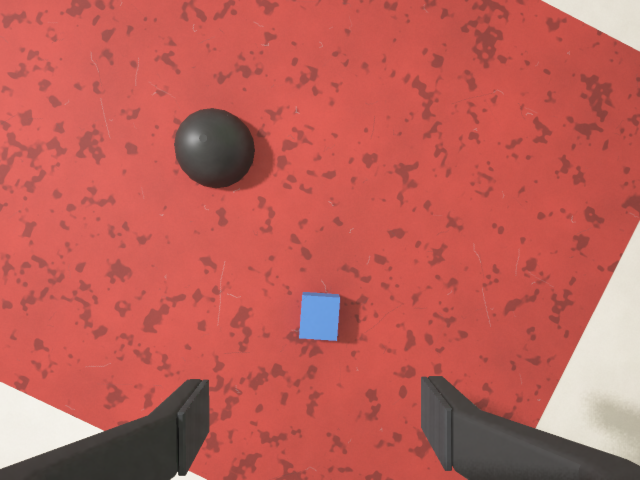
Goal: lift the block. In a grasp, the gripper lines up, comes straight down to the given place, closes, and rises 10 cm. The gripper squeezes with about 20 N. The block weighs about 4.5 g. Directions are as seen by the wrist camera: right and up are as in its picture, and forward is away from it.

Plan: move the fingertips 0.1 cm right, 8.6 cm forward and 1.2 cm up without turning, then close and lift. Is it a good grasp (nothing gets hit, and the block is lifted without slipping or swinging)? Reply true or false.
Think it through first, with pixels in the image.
Open fingertips: [264, 303] and [373, 302]
Their height above the table: 0.7 cm
Way in: clear.
The fingers overlap it by 0.4 cm from their tips.
Width at the pads: 2.0 cm
Once gripped, the pads press on it head-on.
Weight: about 4.5 g
Center of mass: [319, 315], 0.7 cm horizontally from the middle of where it's gripped
The pads can hold that.
Answer: true
